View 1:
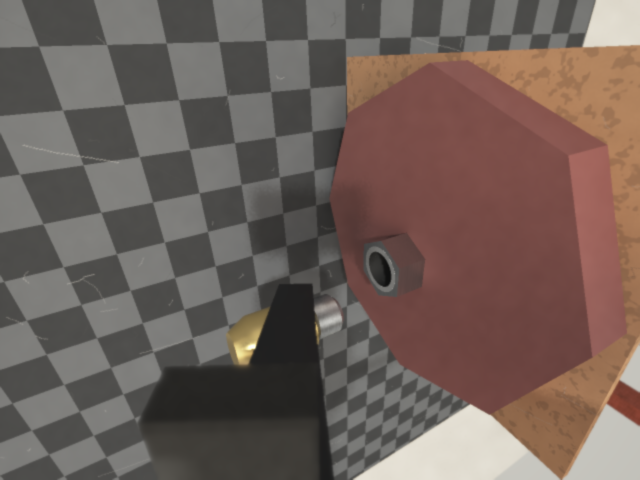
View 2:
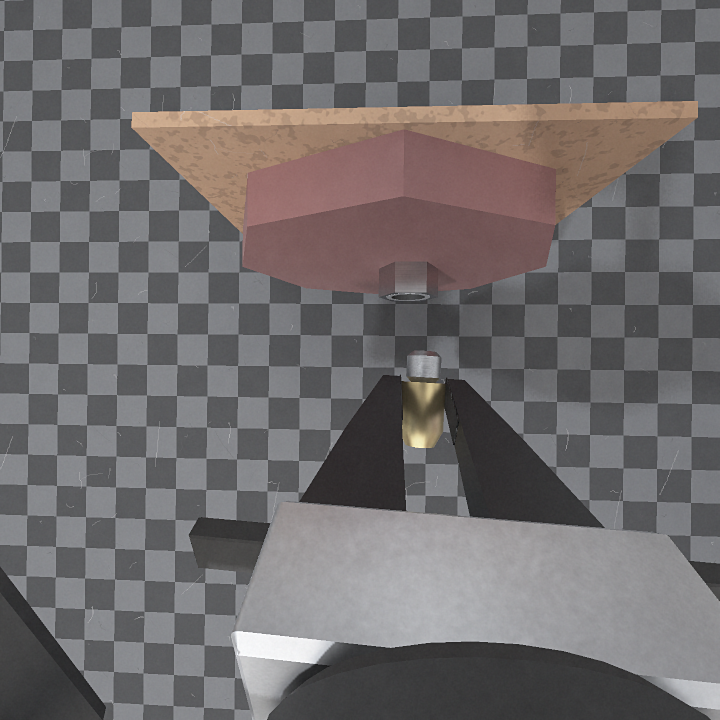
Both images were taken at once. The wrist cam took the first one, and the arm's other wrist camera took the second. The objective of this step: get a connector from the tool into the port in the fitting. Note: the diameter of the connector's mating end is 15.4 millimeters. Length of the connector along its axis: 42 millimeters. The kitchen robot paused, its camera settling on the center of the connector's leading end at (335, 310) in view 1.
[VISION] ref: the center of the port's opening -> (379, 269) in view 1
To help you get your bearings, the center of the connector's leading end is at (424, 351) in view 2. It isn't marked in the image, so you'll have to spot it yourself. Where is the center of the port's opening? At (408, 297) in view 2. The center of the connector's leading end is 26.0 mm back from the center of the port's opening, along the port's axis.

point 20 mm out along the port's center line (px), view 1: (340, 283)
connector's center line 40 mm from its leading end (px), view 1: (238, 348)
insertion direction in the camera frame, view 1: [0.88, -0.26, 0.40]
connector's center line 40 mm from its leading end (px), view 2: (419, 440)
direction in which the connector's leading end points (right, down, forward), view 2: [0.06, -1.00, 0.05]
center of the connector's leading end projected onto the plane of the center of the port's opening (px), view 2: (425, 294)
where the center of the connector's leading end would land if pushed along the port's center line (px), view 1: (388, 290)

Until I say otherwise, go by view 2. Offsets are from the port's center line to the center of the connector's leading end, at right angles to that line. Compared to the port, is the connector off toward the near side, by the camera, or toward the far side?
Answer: Toward the near side, 5.4 mm.

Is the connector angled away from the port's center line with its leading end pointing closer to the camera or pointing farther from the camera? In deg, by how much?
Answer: farther, 3 degrees

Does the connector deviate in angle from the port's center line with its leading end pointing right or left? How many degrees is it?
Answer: right, 2 degrees

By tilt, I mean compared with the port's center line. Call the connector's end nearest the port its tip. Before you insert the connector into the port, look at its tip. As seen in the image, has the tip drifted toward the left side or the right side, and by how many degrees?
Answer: The right side, 2 degrees

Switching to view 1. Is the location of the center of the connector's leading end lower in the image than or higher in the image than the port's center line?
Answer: lower

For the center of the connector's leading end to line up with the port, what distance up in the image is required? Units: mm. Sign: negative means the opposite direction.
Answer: 9.5
